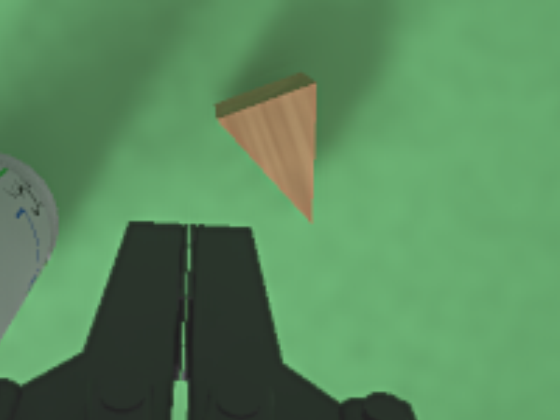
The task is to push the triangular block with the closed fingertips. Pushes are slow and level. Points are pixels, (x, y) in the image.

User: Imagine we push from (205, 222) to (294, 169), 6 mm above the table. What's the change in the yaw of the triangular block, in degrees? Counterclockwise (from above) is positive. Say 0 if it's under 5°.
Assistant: 38
